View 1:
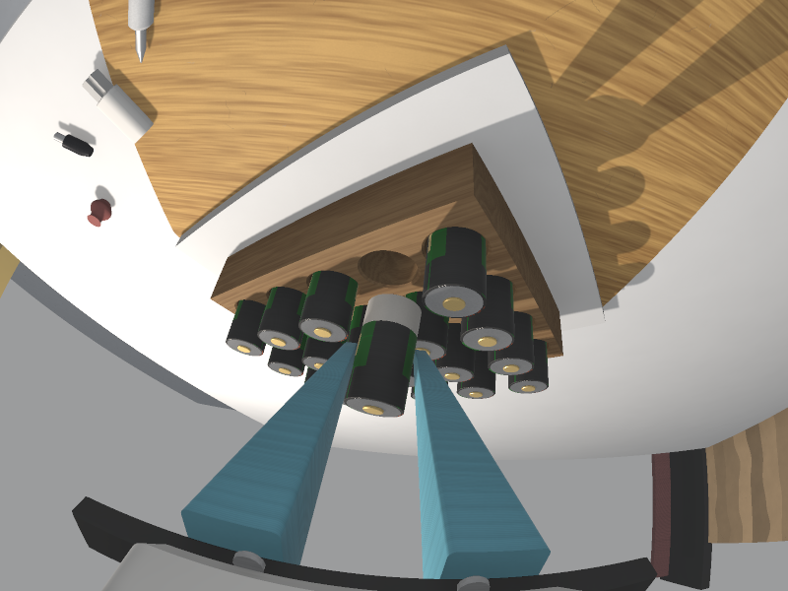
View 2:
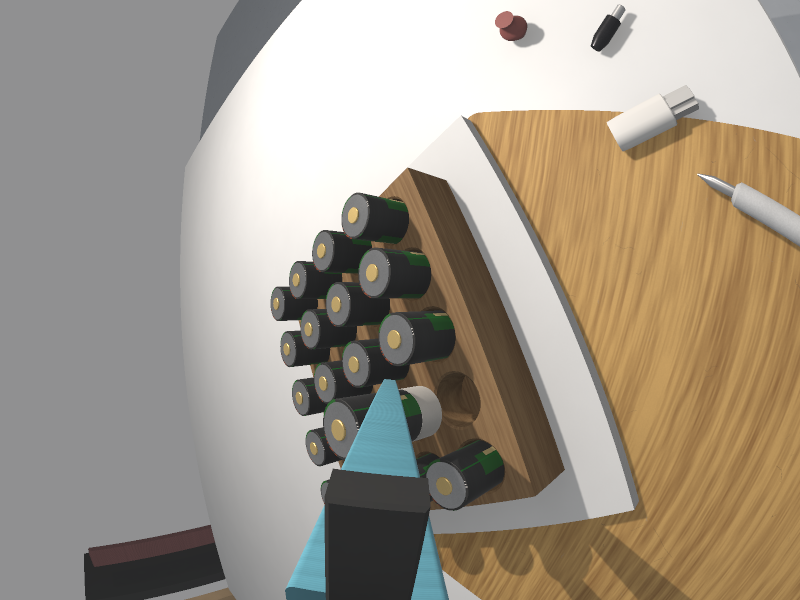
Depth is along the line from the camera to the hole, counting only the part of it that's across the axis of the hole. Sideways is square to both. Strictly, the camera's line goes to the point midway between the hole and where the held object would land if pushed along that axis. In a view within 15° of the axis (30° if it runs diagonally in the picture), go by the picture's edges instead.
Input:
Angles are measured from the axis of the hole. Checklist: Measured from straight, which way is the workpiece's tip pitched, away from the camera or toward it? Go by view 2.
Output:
The tip is pitched 2.4° away from the camera.
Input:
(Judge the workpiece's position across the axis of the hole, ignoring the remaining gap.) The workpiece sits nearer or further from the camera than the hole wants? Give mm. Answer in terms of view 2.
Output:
Further, 9.5 mm.
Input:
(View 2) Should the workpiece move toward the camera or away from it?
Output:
toward
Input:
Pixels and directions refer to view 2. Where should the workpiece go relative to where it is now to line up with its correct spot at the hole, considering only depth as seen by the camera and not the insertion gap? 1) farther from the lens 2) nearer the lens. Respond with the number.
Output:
2
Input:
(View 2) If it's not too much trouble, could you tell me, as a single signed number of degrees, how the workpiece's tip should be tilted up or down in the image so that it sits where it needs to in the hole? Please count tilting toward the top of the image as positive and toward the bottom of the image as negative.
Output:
+2.1°
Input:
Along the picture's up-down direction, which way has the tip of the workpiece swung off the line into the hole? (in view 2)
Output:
Downward
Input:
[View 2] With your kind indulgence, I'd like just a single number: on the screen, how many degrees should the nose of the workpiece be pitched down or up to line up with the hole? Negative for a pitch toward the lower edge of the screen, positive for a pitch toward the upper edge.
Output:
+2.1°
